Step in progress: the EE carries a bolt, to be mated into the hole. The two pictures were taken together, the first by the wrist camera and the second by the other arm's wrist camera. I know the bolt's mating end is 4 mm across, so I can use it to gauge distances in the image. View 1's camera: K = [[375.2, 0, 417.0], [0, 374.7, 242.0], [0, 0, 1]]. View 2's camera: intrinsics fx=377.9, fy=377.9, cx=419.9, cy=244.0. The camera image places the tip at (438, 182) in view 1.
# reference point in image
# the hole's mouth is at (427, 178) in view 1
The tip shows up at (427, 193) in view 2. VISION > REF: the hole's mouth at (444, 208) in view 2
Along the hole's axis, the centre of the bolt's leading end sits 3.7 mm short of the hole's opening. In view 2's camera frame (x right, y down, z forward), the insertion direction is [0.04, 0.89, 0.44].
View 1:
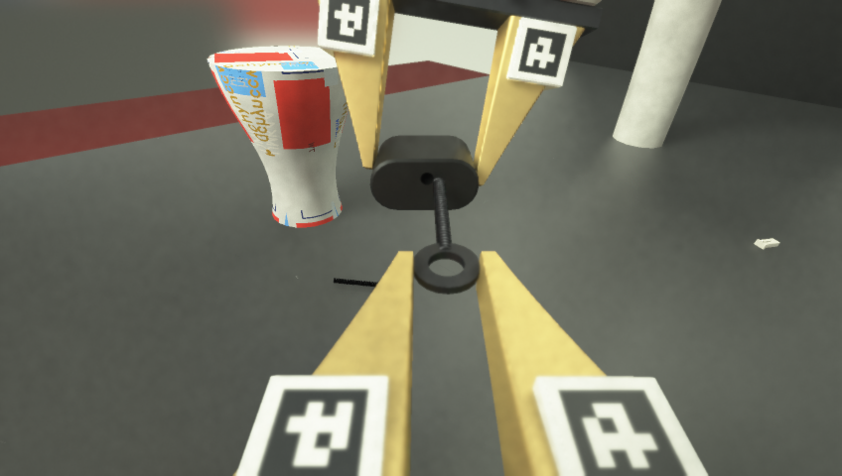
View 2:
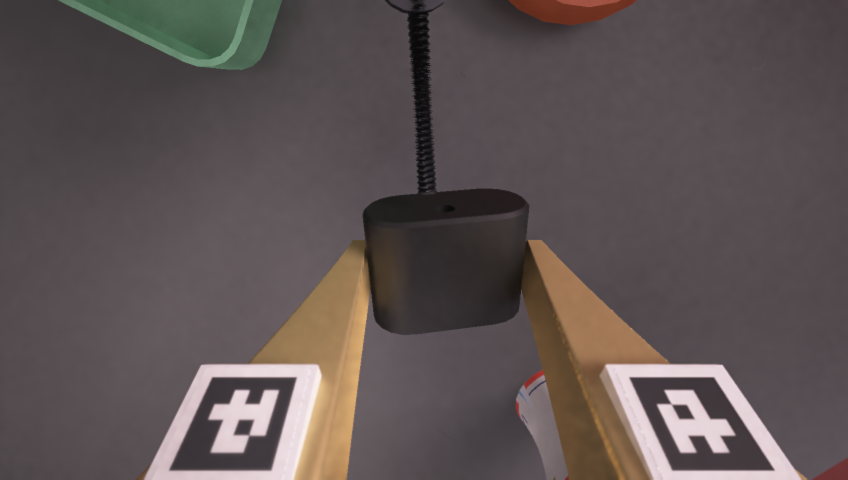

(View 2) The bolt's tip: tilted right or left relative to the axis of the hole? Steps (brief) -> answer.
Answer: Tip at (427, 193)
30 mm back along its center line: (418, 24)
If it were straight, that would be at (422, 21)
The difference has a component of 4.6 px left
At about 5.85 px/mm, that's 4.6 / 5.85 = 0.8 mm
Its rear end leans asin(0.8 / 30) = 2° that way, so its tip points right
Final answer: Right

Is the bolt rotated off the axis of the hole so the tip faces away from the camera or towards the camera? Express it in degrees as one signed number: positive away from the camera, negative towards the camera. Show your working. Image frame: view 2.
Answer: If it were straight, the bolt would be seen about 71° from end-on
It's seen about 78° from end-on
Its rear end leans 78 - 71 = 7° away from the camera, so its tip points towards the camera
Final answer: -7
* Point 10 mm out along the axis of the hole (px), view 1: (427, 191)
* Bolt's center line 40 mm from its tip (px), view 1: (446, 268)
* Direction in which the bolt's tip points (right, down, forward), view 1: [0.00, -0.62, 0.78]
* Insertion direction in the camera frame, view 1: [0.01, -0.53, 0.85]
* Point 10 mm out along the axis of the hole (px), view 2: (444, 160)
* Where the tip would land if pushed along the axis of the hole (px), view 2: (427, 210)
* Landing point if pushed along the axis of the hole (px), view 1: (438, 178)

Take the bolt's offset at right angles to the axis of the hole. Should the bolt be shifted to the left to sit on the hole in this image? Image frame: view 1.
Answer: Yes

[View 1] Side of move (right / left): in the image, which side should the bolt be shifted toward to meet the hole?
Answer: Left
